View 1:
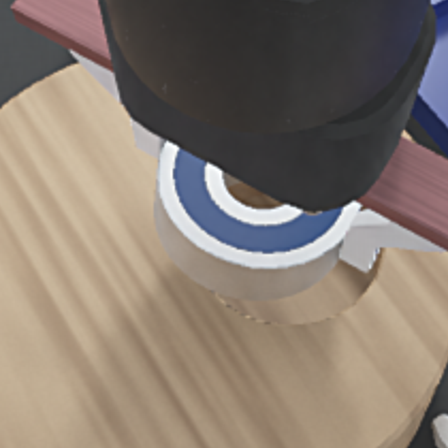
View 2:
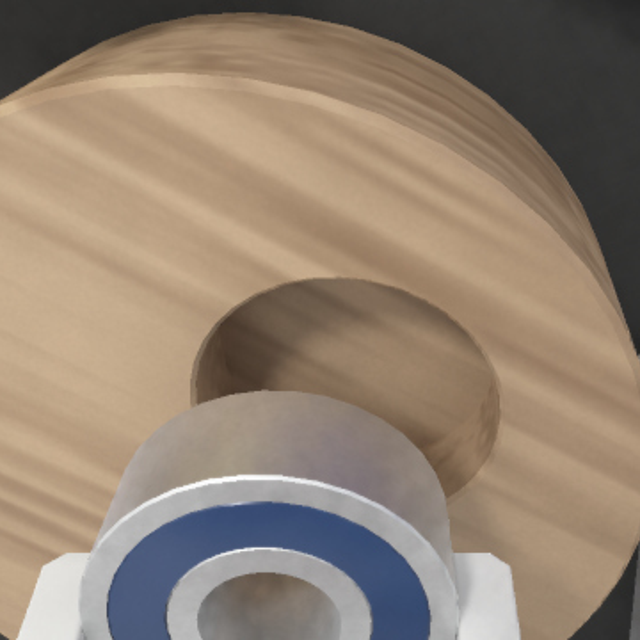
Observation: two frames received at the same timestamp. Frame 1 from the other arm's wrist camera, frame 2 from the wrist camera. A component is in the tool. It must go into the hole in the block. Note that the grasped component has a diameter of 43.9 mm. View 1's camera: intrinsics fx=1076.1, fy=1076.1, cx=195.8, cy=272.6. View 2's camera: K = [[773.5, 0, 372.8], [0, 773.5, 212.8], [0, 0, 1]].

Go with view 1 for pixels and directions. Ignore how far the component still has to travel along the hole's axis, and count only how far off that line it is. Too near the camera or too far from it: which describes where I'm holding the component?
Too near the camera.
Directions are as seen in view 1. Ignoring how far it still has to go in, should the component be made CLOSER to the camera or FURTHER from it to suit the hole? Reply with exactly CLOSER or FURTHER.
FURTHER
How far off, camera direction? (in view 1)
3 mm too close to the camera.
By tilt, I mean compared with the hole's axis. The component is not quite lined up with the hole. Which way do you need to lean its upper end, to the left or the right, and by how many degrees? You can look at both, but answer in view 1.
To the left, 6°
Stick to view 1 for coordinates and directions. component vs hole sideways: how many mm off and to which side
9 mm, left
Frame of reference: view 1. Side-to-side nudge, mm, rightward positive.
9 mm
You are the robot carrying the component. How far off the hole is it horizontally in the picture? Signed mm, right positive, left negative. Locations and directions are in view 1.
-9 mm
